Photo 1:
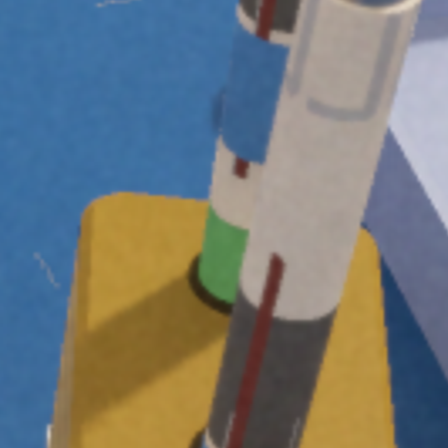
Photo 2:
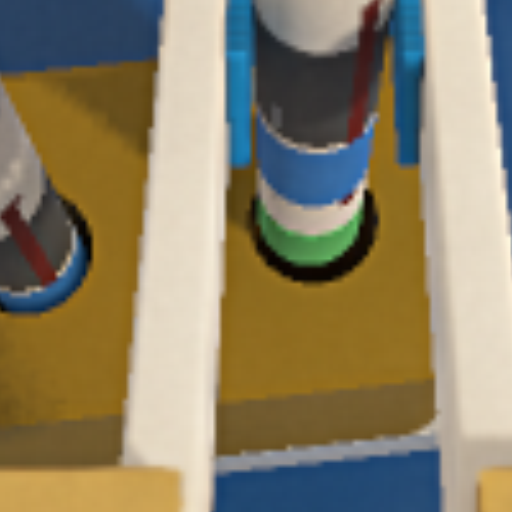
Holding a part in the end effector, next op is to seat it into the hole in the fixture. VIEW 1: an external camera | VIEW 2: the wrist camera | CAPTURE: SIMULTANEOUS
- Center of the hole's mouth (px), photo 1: [242, 280]
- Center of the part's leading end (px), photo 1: [241, 280]
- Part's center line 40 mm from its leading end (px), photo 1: [282, 35]
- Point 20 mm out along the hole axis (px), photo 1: [267, 167]
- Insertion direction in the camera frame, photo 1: [-0.11, 0.66, 0.74]
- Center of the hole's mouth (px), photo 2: [313, 219]
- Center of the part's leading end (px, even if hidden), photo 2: [309, 217]
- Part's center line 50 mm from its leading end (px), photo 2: [318, 68]
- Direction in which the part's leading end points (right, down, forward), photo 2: [-0.02, 0.38, 0.92]
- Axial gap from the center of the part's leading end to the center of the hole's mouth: 0.4 mm
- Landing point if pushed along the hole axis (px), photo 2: [309, 218]
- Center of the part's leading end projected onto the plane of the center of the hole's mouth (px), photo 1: [240, 282]

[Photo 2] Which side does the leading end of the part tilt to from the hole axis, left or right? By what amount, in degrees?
Left, 1 deg

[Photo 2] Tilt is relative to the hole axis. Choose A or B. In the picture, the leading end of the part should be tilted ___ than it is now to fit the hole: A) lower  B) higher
B

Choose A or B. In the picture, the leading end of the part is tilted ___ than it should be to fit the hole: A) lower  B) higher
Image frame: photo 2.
A

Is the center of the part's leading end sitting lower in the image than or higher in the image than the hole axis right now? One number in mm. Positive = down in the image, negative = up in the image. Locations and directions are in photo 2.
-0.2

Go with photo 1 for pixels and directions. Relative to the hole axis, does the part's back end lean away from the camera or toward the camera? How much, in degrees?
Away, 1 deg

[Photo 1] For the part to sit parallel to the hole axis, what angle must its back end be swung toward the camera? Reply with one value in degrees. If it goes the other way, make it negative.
1
